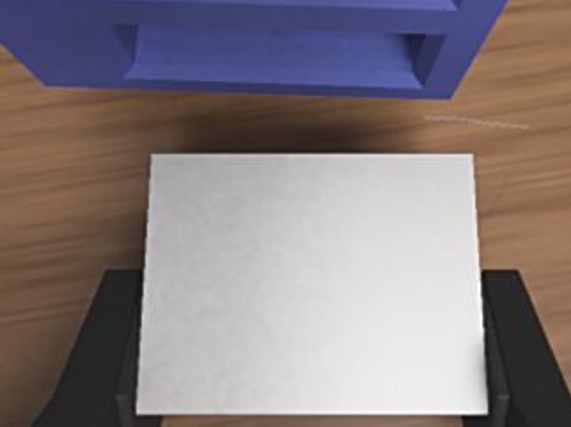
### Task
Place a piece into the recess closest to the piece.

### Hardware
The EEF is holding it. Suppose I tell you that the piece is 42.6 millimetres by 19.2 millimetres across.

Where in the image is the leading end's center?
(312, 163)

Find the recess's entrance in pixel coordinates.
(269, 58)

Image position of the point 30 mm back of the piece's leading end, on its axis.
(312, 389)

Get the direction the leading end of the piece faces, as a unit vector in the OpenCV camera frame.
[0.00, -0.95, 0.30]

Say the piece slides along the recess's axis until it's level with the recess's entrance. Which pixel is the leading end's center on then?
(315, 68)

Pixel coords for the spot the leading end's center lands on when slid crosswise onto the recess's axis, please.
(263, 156)

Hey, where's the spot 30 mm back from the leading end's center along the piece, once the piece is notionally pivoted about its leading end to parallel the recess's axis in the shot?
(304, 390)

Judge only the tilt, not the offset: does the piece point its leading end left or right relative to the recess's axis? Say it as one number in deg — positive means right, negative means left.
-2

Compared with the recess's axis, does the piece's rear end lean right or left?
right

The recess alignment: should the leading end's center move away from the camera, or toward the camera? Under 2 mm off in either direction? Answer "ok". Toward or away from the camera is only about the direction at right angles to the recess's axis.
toward

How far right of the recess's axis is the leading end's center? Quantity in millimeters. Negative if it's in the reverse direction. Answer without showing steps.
+7

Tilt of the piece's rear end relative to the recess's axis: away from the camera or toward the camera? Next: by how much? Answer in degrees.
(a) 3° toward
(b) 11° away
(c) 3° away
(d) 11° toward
c

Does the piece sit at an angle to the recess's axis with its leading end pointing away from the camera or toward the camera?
toward

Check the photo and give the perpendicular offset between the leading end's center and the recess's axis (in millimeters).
8 mm
